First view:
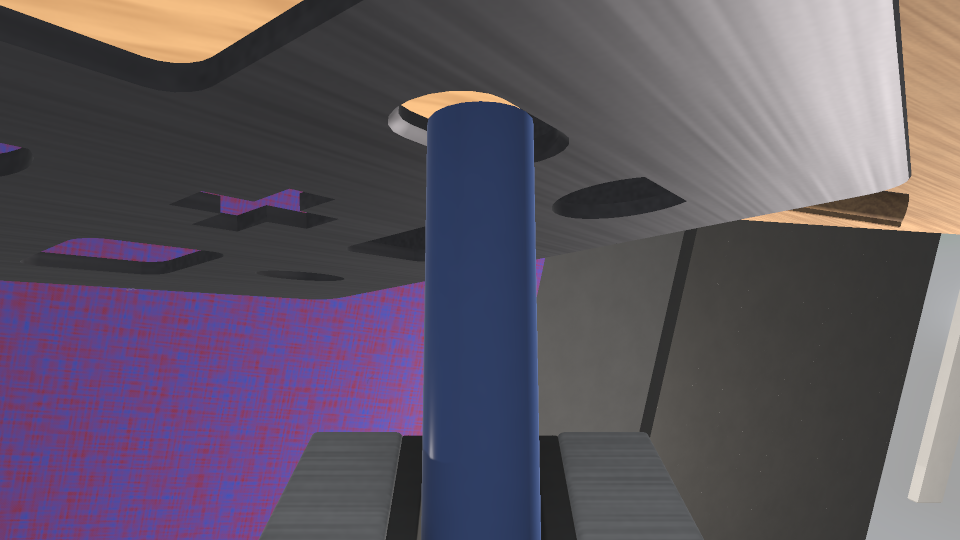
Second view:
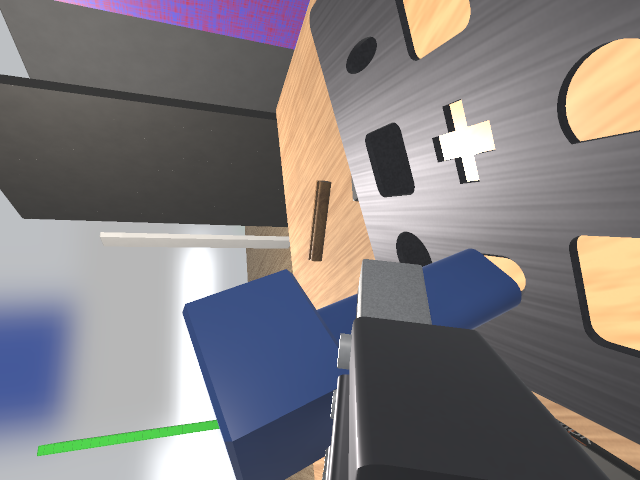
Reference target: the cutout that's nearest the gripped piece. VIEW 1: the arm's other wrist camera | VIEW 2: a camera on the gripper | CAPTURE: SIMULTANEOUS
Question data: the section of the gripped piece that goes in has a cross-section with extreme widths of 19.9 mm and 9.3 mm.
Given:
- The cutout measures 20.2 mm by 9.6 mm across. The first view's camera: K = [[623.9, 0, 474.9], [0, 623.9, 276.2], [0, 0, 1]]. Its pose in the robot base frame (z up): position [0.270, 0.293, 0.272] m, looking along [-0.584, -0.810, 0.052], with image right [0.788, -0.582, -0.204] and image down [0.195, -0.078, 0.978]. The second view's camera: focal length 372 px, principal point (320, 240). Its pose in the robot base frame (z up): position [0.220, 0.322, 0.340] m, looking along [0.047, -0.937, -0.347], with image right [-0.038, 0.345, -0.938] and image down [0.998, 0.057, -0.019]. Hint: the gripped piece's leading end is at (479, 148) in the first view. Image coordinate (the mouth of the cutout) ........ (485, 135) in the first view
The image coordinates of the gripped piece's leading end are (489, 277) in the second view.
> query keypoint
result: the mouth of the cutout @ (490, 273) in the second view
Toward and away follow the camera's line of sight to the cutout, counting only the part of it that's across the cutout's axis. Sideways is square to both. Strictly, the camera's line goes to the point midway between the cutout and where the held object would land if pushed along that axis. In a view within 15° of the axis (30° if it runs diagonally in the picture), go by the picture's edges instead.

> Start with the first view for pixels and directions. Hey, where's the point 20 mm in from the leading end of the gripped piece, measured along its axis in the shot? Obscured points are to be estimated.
(480, 358)
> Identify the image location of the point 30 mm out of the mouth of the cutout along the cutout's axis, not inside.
(512, 448)
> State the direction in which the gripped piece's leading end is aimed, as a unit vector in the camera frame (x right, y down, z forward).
[0.00, -0.98, 0.18]
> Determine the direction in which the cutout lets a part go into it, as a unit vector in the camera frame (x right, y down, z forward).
[-0.08, -0.99, 0.15]
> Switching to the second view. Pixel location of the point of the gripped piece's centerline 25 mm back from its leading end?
(416, 310)
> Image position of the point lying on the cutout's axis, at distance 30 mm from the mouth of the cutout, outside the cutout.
(399, 316)
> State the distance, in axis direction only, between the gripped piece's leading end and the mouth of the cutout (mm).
2
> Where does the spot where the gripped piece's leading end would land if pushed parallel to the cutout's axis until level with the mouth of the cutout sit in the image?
(494, 274)
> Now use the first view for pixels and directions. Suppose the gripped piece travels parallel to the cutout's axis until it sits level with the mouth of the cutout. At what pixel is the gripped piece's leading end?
(478, 131)
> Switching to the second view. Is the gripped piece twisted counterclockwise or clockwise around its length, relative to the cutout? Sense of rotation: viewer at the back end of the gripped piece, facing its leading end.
Clockwise
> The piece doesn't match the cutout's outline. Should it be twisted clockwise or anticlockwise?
anticlockwise
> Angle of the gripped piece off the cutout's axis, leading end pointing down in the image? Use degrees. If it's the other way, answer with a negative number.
1
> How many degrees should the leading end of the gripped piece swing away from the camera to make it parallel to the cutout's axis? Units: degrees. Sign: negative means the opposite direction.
-5
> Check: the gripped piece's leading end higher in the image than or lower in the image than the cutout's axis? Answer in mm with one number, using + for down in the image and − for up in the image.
1
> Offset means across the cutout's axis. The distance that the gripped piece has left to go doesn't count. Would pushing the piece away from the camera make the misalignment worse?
No
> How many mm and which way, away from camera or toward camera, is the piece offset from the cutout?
1 mm toward the camera.
